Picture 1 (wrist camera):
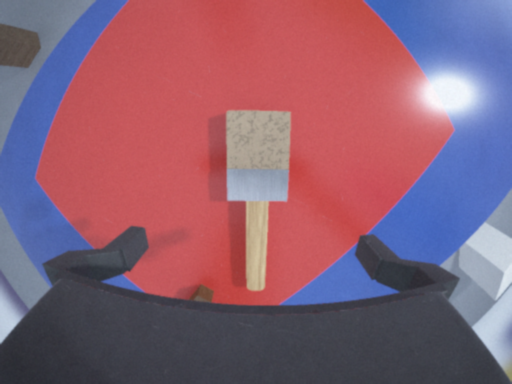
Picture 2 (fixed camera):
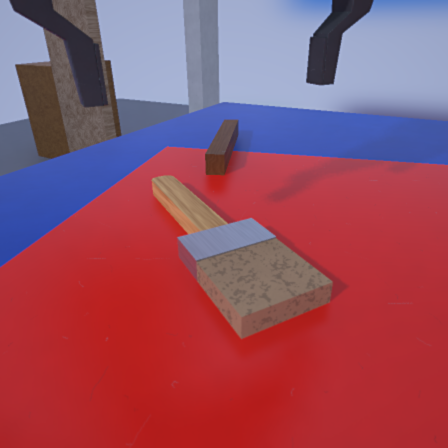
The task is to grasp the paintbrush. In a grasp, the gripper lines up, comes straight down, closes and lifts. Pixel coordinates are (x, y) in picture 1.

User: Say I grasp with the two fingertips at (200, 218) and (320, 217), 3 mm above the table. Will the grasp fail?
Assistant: No
